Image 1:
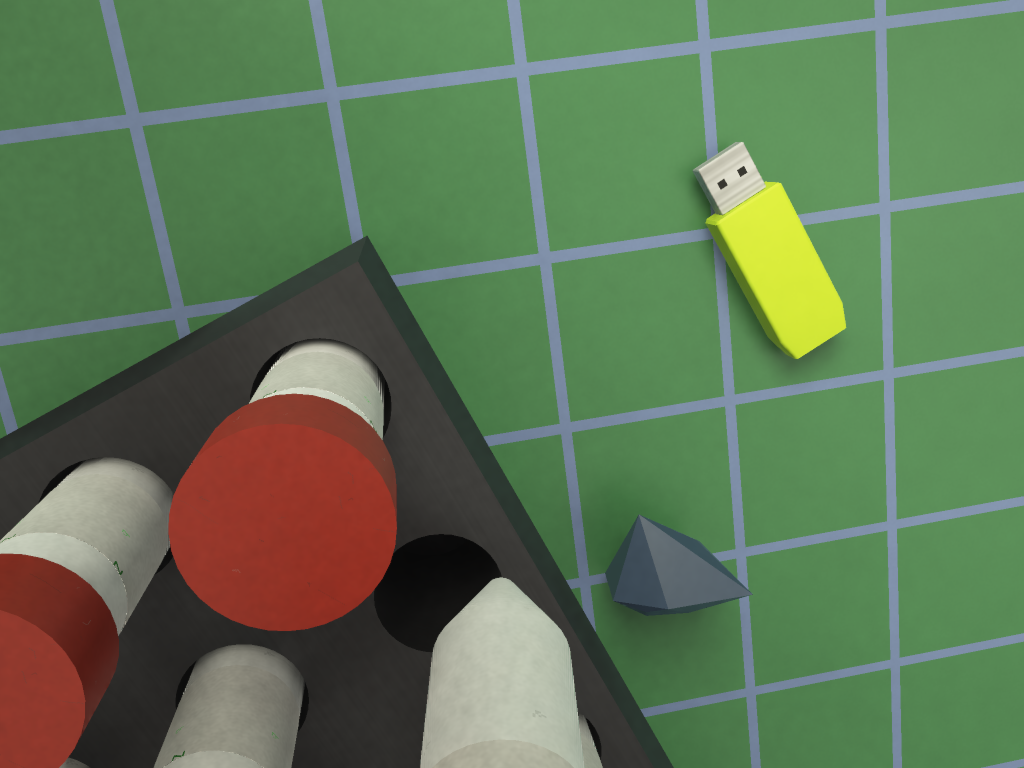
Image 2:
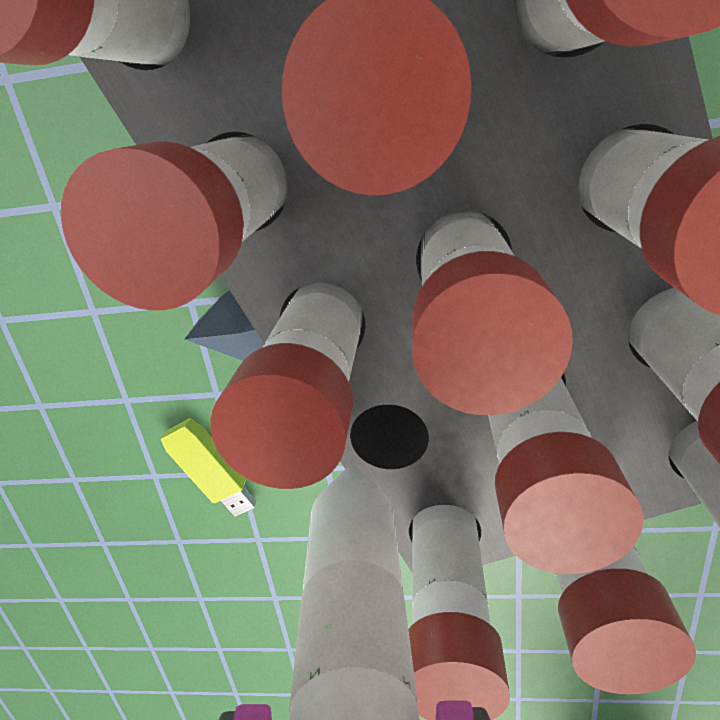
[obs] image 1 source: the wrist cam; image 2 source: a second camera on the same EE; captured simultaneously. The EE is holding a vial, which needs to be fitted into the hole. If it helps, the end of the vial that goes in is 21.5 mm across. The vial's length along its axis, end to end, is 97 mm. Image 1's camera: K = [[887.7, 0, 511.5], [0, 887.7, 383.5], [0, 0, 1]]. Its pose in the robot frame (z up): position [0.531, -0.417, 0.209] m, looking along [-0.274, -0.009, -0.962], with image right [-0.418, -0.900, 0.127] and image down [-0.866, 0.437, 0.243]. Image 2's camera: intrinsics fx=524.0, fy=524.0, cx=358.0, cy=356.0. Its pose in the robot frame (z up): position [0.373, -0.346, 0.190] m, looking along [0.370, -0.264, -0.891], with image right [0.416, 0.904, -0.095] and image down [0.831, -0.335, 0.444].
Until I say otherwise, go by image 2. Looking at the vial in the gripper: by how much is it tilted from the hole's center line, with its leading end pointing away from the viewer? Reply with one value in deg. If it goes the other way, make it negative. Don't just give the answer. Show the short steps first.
If it were straight, the vial would be seen about 40° from end-on
It's seen about 33° from end-on
Its rear end leans 40 - 33 = 7° toward the viewer, so its leading end points away from the viewer
So: 7

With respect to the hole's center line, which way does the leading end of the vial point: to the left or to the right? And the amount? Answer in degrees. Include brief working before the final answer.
Leading end at [352, 474]
50 mm back along its center line: [353, 610]
If it were straight, that would be at [326, 627]
The difference has a component of 24.3 px to the right
At about 4.82 px/mm, that's 24.3 / 4.82 = 5.0 mm
Its rear end leans asin(5.0 / 50) = 6° that way, so its leading end points to the left
So: 6 degrees left

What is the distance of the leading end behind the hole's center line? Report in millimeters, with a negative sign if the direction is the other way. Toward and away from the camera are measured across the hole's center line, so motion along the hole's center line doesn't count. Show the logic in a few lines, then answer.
Image 2: leading end at [352, 474], hole at [389, 438]
Image 1: leading end at [500, 590], hole at [439, 594]
Let g be the gap along the axis, d the offset away from image 2's camera, and s the offset to the right in image 2
s ≈ -9.8 mm
In image 2 it looks 11.4 mm out along the axis: 0.58 g + 0.81 d + 0.04 s = 11.4
In image 1 it looks 0.7 mm out along the axis: 0.46 g - 0.88 d - 0.14 s = 0.7
Solving: g = 11.1 mm, d = 6.6 mm
So: 6.6

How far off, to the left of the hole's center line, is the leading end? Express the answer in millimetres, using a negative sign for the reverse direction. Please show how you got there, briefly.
Leading end at [352, 474], hole at [389, 438]
Gap along the axis ≈ 11.2 mm
Pushed straight in, it lands at [355, 451]
Its miss has a component of 31.5 px to the left
Scale that way ≈ 3.22 px/mm
Offset = 31.5 / 3.22 = 9.8 mm
So: 9.8

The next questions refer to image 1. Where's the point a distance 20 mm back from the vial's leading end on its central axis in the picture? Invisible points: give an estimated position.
[501, 664]

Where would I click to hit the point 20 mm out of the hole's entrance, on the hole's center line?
[445, 651]

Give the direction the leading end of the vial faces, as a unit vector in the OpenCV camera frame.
[-0.02, -0.35, 0.94]

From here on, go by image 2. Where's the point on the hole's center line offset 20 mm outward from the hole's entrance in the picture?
[386, 480]

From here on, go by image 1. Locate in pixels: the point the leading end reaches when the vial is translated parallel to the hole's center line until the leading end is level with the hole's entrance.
[494, 562]

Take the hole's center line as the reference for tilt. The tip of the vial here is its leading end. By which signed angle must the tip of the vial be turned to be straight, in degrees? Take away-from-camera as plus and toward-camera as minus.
+5°

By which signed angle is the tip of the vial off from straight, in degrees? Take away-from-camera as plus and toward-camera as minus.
-5°
